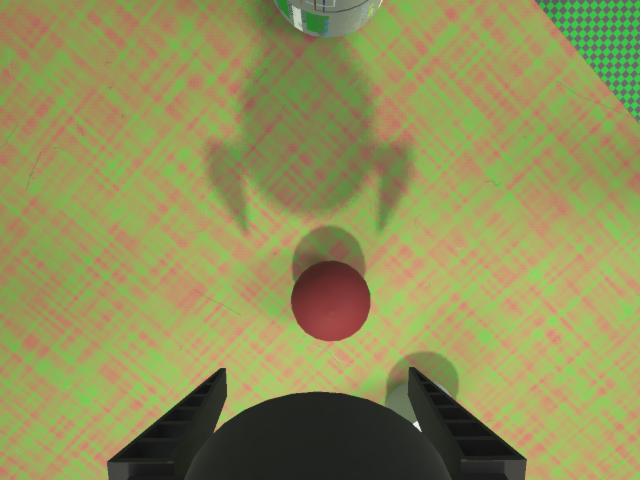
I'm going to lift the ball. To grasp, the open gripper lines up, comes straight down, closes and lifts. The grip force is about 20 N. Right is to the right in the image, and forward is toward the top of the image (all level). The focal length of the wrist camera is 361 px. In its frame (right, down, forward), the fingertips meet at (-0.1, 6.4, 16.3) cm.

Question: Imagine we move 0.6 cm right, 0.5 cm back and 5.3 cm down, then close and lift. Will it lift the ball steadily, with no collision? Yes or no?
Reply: No

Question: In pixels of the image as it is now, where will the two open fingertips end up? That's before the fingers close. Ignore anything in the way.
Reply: (258, 340) and (395, 340)

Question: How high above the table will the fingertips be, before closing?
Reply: 4.5 cm

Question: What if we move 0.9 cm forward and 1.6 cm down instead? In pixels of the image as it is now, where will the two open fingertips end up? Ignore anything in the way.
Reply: (233, 346) and (401, 346)

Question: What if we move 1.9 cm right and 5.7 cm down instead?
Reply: (281, 330) and (417, 329)

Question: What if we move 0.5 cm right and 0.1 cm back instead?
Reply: (238, 383) and (420, 383)

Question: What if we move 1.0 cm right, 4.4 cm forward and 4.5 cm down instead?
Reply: (261, 263) and (408, 263)
